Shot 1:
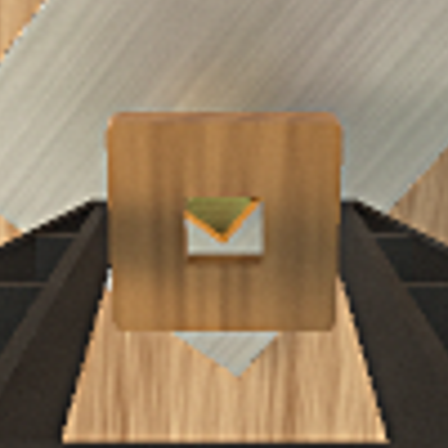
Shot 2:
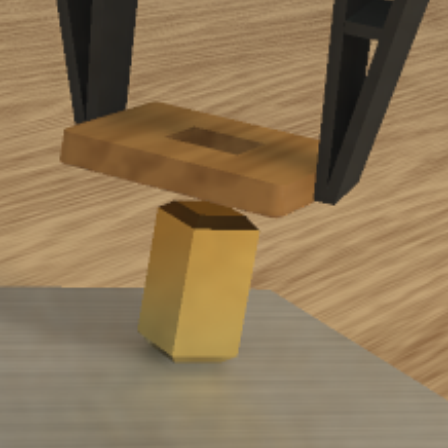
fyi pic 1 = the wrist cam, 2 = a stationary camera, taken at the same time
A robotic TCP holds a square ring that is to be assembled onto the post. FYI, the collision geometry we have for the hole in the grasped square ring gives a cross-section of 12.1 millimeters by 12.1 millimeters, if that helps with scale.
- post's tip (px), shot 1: (217, 205)
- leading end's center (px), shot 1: (224, 218)
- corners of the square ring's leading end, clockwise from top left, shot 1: (108, 112), (340, 112), (332, 317), (116, 317)
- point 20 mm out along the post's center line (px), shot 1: (217, 257)
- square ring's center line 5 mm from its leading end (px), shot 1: (224, 231)
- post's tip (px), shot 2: (210, 208)
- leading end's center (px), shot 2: (209, 172)
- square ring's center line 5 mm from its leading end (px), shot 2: (214, 141)
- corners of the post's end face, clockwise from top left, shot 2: (174, 199), (219, 201), (246, 216), (200, 215)
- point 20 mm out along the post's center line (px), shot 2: (231, 84)
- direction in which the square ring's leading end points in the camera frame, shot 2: [-0.12, 0.96, 0.24]
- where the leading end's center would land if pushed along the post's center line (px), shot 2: (203, 206)
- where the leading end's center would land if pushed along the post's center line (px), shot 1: (224, 204)
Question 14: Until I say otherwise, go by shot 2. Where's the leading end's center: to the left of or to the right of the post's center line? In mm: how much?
left, 1.0 mm
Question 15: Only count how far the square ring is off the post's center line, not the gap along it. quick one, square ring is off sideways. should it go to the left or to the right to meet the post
to the right
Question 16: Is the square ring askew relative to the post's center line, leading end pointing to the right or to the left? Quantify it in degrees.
0°
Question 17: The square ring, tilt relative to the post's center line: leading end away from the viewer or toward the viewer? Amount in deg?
0°
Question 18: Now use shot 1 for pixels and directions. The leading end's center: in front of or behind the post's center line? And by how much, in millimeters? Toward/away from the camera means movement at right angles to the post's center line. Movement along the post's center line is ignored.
0.0 mm
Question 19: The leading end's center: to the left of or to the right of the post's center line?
right
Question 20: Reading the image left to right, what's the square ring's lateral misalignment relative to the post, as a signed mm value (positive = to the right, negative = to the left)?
+1.1 mm
